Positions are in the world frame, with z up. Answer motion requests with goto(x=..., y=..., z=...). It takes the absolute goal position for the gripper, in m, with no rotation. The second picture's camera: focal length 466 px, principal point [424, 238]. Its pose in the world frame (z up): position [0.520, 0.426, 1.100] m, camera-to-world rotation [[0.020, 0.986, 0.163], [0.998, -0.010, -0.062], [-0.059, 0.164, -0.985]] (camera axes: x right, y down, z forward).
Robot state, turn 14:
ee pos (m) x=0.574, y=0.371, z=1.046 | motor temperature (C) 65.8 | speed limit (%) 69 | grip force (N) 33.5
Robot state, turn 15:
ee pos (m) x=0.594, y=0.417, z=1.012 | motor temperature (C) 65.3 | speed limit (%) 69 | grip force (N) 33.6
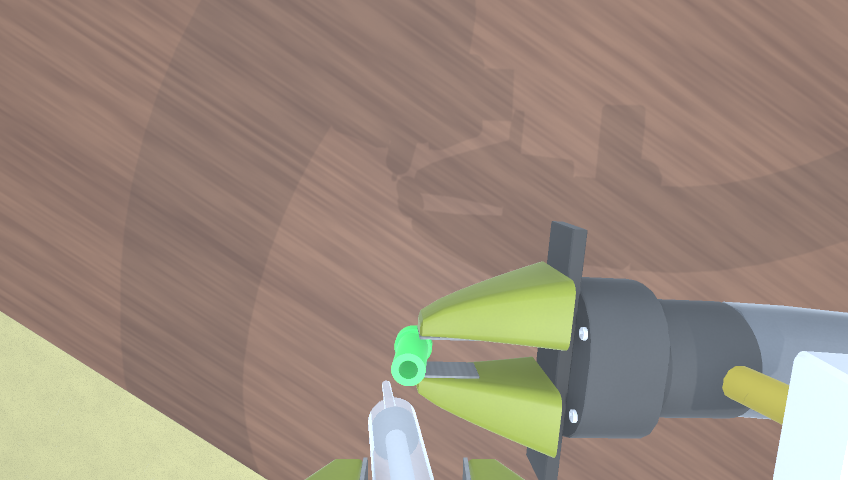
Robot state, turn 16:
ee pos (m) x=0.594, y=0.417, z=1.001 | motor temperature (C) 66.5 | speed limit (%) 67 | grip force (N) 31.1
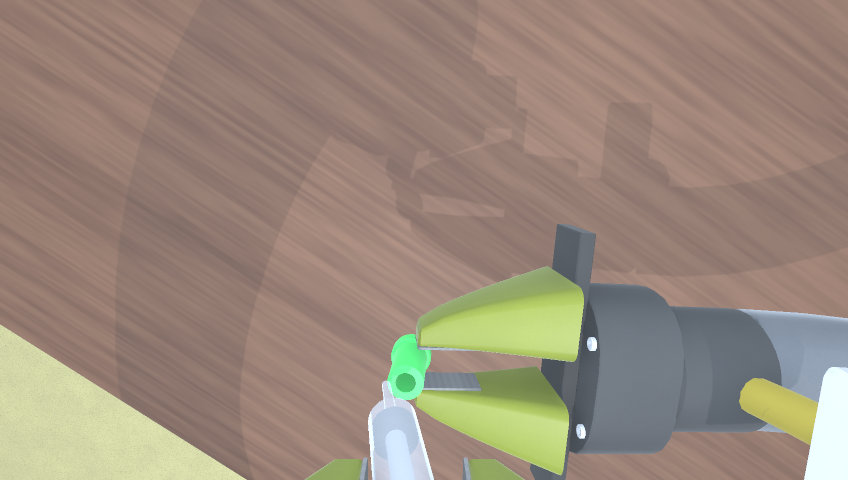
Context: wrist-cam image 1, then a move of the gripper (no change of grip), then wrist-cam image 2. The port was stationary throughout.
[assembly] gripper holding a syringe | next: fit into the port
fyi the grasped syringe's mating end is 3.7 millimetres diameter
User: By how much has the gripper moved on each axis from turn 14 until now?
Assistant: x=0.020, y=0.046, z=-0.045

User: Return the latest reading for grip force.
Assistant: 31.1 N

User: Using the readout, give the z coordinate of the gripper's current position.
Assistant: 1.001 m
